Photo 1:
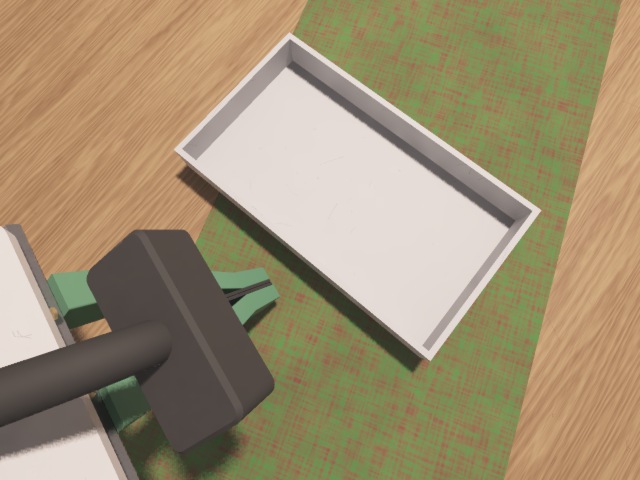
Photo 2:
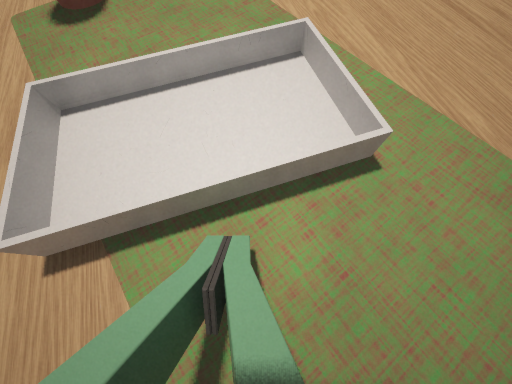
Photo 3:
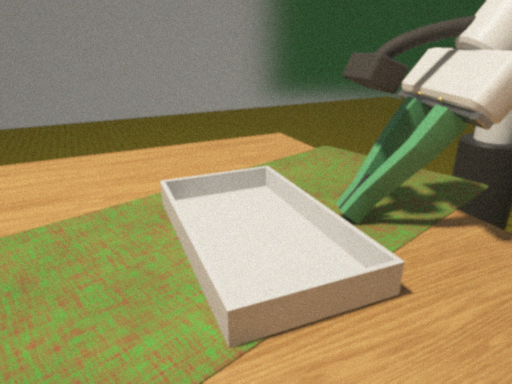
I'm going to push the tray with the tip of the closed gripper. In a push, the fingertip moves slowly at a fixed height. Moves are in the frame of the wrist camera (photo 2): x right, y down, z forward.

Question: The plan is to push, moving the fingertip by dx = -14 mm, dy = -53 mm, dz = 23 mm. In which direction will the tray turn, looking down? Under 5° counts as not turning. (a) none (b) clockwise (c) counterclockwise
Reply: a

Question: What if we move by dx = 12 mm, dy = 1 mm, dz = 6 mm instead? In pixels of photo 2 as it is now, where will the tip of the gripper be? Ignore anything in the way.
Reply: [250, 249]
